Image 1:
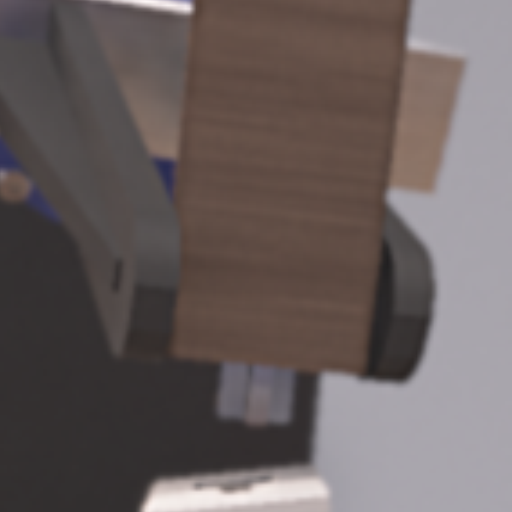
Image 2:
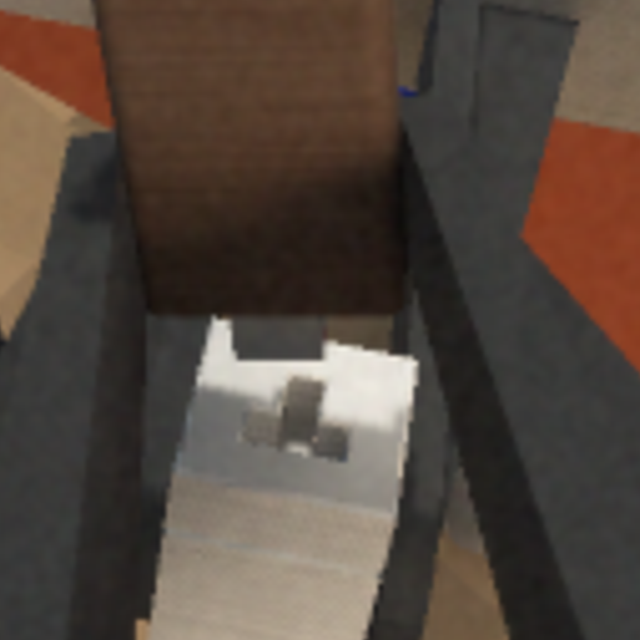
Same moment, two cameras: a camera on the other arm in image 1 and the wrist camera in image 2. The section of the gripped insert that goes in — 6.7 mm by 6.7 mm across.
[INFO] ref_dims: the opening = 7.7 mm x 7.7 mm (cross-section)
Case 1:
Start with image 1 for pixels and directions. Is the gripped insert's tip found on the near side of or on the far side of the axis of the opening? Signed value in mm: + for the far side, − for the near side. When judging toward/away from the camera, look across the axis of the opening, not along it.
-1.9

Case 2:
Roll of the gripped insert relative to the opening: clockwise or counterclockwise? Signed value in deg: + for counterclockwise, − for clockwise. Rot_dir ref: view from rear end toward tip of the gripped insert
3

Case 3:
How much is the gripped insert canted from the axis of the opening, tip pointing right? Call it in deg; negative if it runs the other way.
-13

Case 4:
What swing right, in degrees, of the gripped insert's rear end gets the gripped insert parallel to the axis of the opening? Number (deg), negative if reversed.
-13
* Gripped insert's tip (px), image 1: (254, 420)
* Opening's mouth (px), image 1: (235, 486)
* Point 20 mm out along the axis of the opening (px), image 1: (211, 276)
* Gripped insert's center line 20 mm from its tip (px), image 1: (278, 203)
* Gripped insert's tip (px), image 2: (283, 330)
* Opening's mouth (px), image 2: (301, 411)
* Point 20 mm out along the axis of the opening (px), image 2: (341, 217)
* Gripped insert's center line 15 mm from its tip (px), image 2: (266, 175)
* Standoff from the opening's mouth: 6.3 mm
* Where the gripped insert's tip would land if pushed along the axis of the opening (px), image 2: (272, 387)
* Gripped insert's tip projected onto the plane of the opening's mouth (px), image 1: (261, 486)

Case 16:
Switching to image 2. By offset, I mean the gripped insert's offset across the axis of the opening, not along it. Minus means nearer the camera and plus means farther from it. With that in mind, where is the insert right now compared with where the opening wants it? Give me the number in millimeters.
+1.9 mm
